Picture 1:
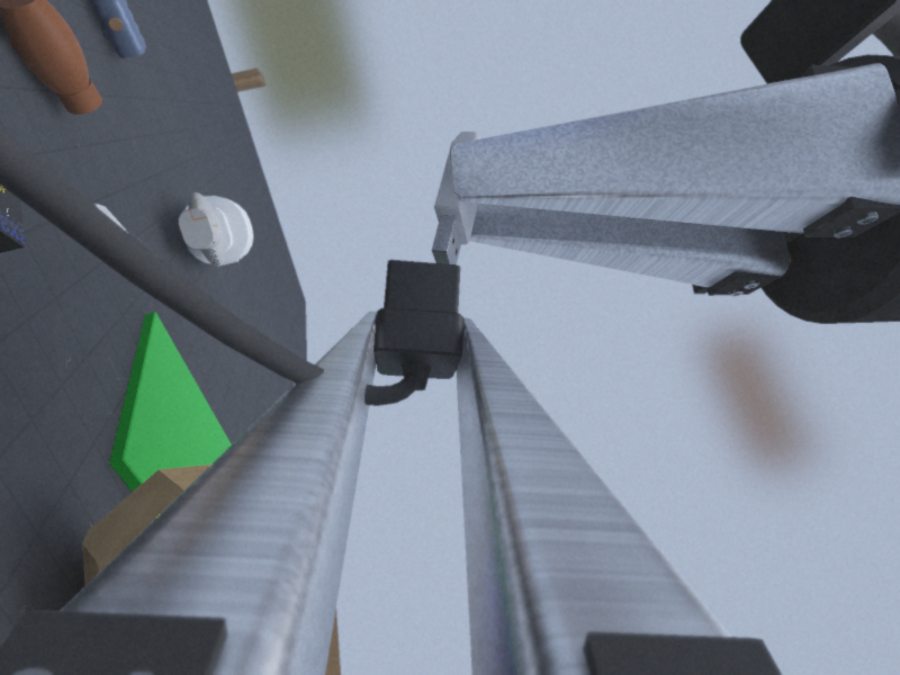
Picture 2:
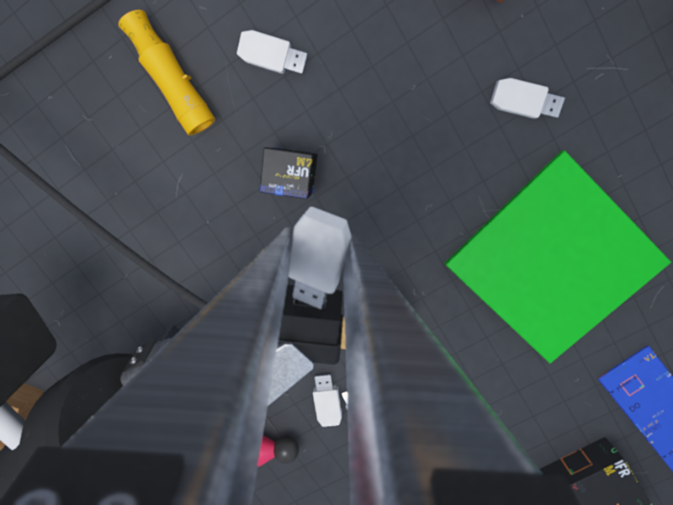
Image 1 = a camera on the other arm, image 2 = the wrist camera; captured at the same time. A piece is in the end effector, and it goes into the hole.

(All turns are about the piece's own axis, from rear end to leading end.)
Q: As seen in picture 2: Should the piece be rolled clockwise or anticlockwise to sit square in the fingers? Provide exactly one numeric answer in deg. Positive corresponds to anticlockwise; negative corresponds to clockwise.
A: 19.4
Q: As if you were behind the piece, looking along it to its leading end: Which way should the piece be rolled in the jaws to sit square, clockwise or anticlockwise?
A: Anticlockwise
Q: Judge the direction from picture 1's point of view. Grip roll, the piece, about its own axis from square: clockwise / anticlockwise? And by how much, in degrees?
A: Anticlockwise, 19.4 degrees
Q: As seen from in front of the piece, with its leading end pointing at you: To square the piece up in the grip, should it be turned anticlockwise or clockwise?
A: Clockwise
